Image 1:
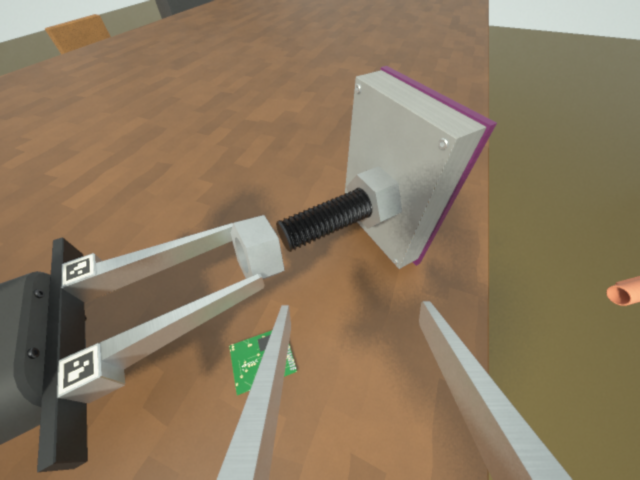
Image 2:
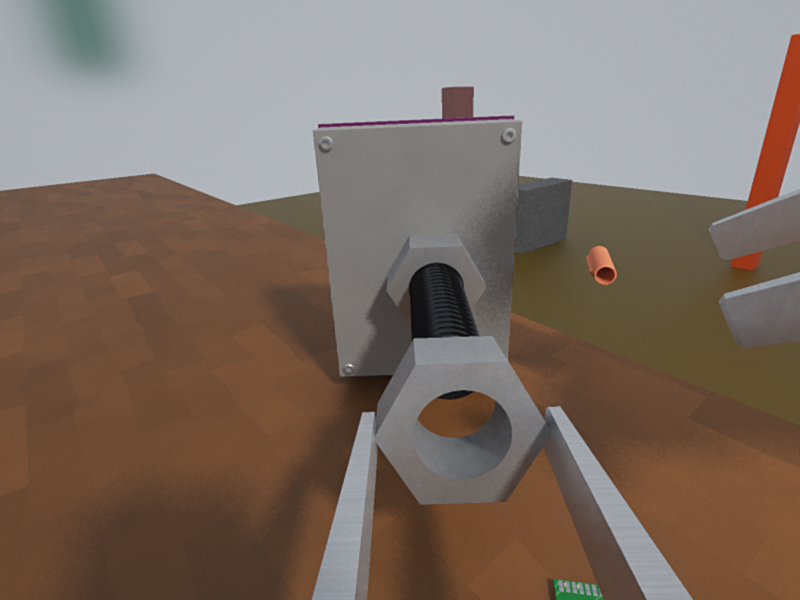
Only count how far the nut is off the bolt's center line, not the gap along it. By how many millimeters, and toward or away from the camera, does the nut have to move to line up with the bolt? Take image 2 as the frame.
4 mm toward the camera.
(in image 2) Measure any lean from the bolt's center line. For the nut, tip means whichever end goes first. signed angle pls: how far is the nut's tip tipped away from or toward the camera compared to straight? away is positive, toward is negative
+10°
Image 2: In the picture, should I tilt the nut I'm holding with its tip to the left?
No
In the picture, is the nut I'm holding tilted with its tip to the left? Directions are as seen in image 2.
Yes
